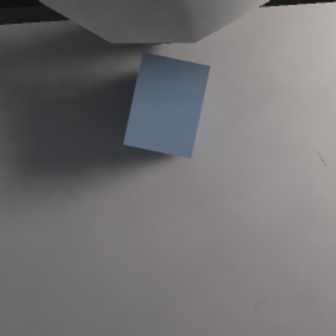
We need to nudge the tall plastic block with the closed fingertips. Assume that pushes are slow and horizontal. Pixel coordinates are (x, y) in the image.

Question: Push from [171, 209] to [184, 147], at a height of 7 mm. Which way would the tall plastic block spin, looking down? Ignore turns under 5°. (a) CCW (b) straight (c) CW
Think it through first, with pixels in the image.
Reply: In the image, it goes mostly up.
The center of mass is at [166, 108].
The push's line passes right of the center of mass.
Pushing up, right of the center of mass, turns it counterclockwise.
Answer: a
